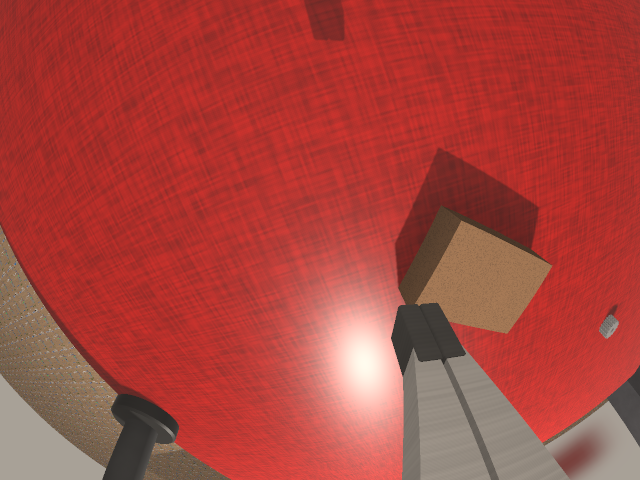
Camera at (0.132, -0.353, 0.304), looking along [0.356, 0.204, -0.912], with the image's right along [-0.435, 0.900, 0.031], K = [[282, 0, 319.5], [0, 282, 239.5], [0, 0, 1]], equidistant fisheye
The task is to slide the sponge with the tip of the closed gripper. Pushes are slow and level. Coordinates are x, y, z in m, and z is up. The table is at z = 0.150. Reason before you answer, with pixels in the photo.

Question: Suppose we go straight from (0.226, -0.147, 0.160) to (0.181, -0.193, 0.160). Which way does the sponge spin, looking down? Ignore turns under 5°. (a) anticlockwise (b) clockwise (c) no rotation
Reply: Center of mass: (481, 277)
Path: (479, 352) to (480, 298)
Looking along the push, its line passes 0.001 m right of the center of mass.
The fingertip meets that side 39° from head-on, so it slides along it, and the force ends up right of the center of mass.
That turns it counterclockwise.
Answer: a
